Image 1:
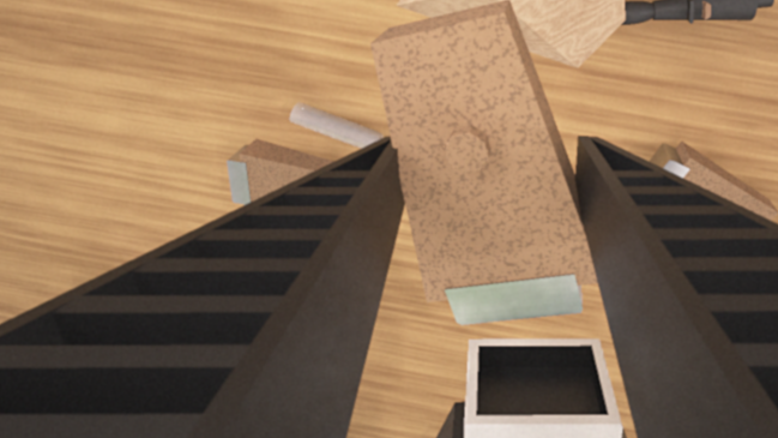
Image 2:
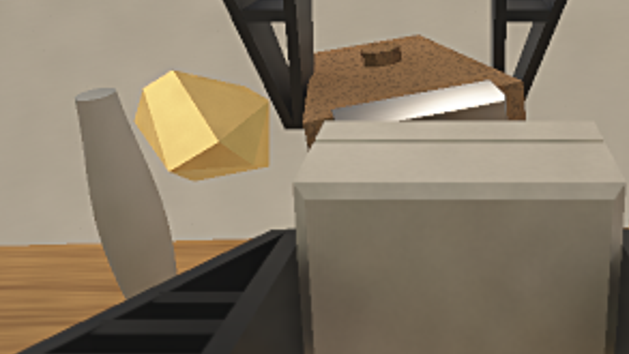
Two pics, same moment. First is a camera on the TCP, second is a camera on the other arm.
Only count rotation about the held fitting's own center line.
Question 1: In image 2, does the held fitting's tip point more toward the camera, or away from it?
toward
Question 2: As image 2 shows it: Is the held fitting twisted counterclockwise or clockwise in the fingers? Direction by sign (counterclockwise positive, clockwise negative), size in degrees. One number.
6.6
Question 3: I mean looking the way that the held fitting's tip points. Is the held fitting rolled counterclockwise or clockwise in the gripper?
clockwise
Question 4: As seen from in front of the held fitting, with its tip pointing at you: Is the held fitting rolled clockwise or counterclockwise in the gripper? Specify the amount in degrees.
counterclockwise, 6.6°
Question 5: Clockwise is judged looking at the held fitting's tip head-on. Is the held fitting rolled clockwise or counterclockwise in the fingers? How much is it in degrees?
counterclockwise, 6.6°
